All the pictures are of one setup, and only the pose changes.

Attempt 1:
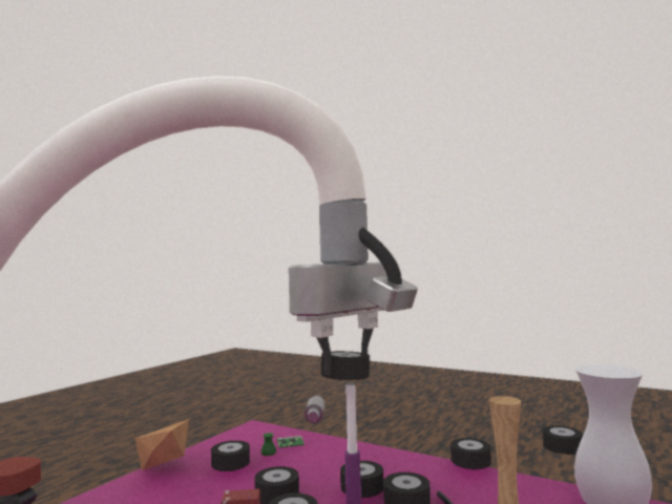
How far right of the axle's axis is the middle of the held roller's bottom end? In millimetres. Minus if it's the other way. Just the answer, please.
-5.4
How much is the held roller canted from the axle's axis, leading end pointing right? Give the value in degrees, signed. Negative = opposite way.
-3.6
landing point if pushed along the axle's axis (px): (345, 384)
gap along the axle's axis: 8.8 mm

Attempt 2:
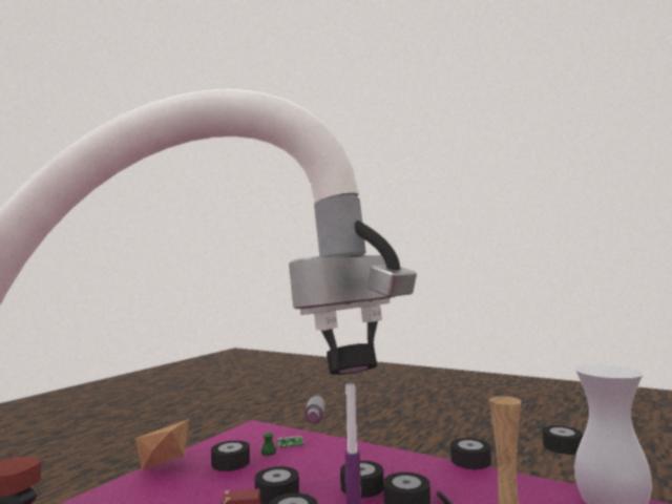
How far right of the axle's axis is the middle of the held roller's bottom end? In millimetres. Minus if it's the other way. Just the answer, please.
3.6
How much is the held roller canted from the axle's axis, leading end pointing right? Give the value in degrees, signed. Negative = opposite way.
7.8
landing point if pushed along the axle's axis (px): (353, 384)
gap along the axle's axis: 14.5 mm

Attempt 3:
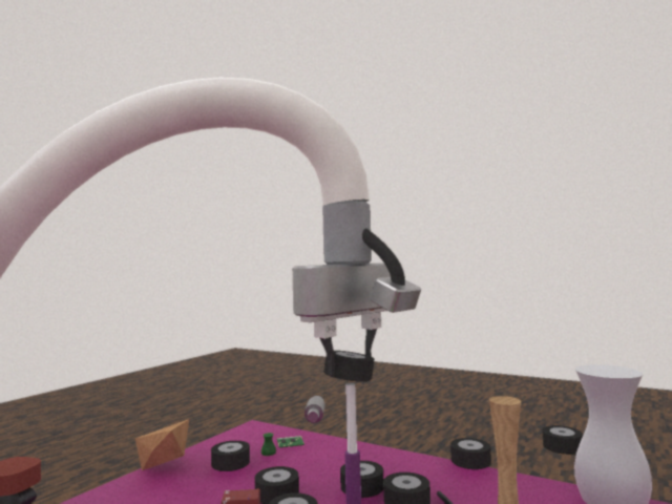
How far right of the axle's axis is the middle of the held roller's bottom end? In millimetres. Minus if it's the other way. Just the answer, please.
-2.8
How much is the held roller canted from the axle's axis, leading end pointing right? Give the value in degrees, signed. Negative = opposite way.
-9.7
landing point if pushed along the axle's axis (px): (347, 383)
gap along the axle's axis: 8.2 mm

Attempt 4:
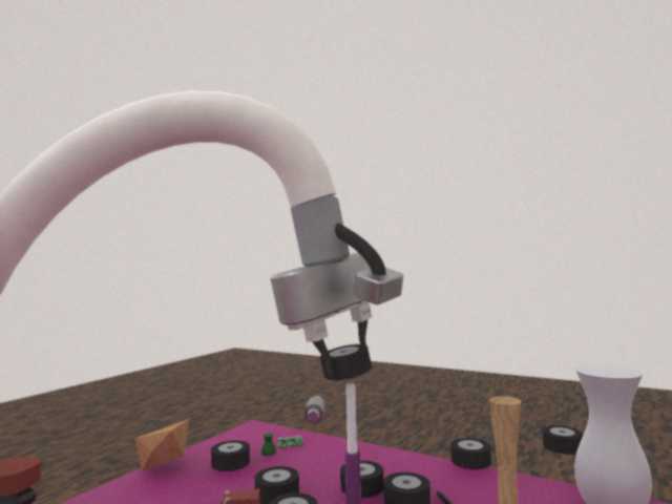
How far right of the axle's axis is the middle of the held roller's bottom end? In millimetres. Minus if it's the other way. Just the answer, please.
-2.0
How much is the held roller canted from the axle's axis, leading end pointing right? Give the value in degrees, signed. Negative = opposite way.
10.4
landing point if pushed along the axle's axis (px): (348, 384)
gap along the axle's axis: 12.9 mm

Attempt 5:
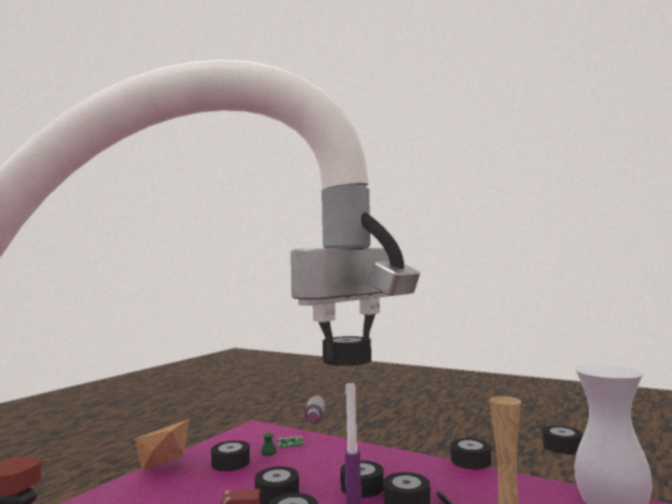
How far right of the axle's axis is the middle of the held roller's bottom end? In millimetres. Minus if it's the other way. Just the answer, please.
-2.7
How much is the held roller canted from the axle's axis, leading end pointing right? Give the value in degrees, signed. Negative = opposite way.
0.0
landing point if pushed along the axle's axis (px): (347, 384)
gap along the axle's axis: 24.0 mm

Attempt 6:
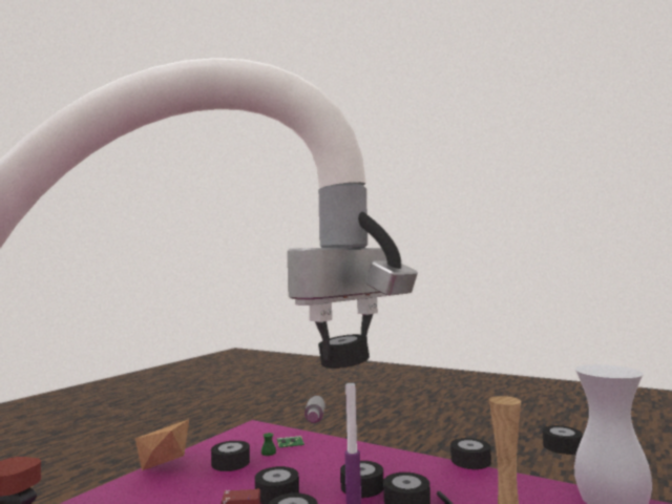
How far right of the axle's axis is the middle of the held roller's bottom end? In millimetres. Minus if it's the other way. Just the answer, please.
-4.3
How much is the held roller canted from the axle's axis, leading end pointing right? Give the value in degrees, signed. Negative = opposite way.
7.5
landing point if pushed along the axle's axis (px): (346, 384)
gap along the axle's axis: 24.3 mm

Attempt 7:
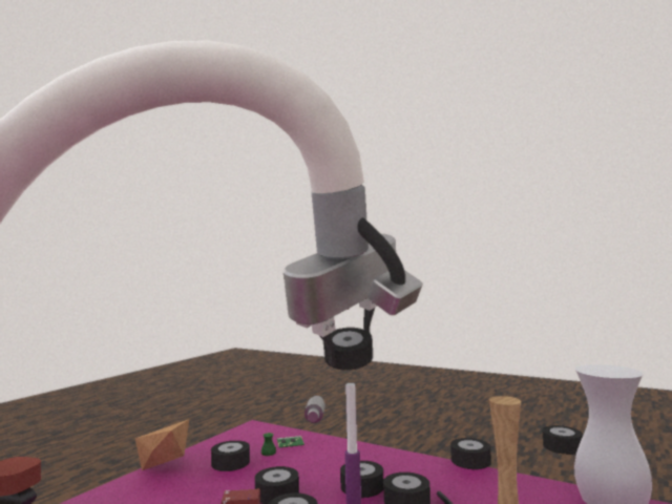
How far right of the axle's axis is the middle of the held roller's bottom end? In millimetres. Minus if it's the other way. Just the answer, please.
-0.8
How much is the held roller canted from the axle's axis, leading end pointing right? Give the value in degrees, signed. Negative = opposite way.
2.5
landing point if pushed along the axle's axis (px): (349, 384)
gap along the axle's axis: 27.5 mm

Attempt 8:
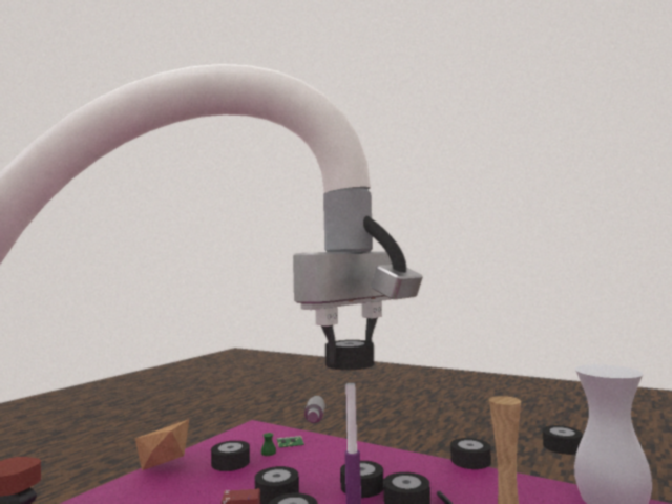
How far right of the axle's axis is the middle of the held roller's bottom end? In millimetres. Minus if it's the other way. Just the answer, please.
0.0
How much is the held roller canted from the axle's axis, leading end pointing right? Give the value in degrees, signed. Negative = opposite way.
0.0
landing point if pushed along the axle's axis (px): (350, 384)
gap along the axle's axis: 20.1 mm
